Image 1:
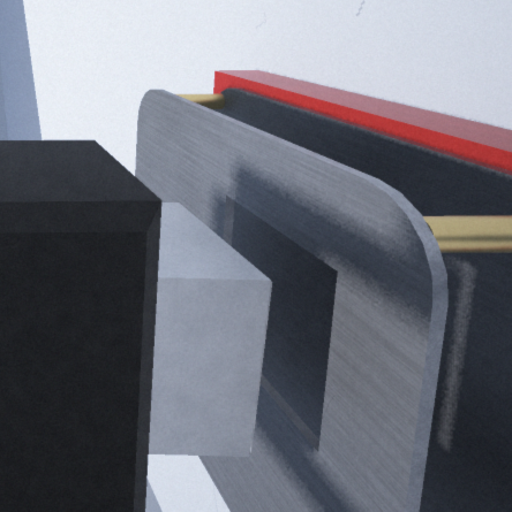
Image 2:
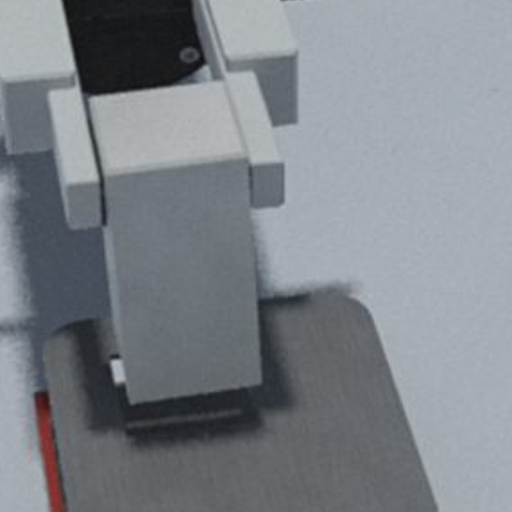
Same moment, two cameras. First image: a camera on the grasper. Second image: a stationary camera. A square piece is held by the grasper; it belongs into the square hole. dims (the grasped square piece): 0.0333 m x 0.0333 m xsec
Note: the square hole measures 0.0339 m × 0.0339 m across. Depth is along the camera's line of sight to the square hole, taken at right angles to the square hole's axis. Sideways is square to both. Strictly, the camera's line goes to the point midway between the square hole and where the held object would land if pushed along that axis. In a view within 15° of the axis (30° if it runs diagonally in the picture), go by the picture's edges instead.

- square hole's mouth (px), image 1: (266, 306)
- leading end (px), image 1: (214, 313)
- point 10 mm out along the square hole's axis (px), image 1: (216, 307)
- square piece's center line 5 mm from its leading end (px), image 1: (189, 312)
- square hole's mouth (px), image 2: (182, 387)
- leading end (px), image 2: (186, 355)
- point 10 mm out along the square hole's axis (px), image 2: (181, 357)
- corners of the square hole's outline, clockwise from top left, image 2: (109, 354), (236, 339), (258, 421), (126, 437)
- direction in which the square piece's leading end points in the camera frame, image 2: [0.01, 0.77, 0.64]
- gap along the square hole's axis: 10.3 mm
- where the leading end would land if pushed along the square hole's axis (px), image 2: (187, 386)
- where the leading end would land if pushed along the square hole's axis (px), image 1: (266, 313)

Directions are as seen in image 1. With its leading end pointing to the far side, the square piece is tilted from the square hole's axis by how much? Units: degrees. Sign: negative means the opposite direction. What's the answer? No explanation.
1

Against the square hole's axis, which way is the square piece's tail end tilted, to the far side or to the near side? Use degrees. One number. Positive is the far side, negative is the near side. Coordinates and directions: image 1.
-1

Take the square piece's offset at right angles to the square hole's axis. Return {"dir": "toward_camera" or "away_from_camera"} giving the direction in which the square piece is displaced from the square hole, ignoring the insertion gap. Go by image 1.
{"dir": "away_from_camera"}

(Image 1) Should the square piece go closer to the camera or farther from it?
Closer

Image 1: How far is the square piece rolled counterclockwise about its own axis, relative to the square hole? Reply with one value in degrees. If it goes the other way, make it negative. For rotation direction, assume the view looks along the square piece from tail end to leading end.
0
